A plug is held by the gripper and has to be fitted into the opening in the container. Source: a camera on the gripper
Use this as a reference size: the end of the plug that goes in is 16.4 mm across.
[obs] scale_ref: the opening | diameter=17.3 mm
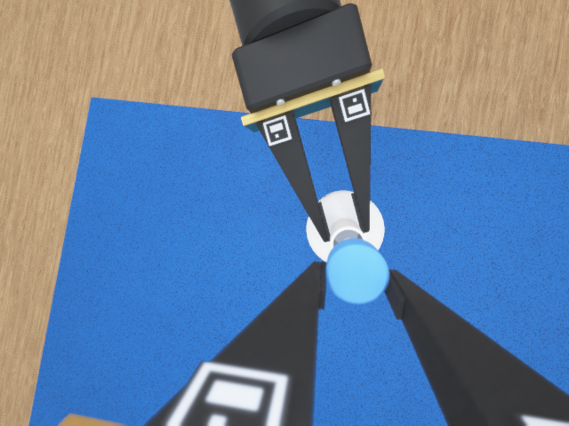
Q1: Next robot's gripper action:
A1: It's lined up and straight, so slide it straight in.

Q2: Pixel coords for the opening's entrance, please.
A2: [348, 244]

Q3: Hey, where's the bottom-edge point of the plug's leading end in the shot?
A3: [349, 262]

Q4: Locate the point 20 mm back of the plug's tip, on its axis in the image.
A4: [353, 261]

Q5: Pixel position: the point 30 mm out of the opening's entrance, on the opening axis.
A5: [352, 259]

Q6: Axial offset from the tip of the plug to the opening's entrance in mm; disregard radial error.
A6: Hard to tell from nearly end-on: about 6 to 23 mm. A look from the side would settle it.

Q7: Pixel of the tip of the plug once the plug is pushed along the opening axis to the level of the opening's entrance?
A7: [348, 244]

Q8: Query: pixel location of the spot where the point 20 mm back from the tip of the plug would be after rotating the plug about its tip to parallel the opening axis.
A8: [353, 261]

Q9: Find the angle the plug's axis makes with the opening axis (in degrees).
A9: 0.1°
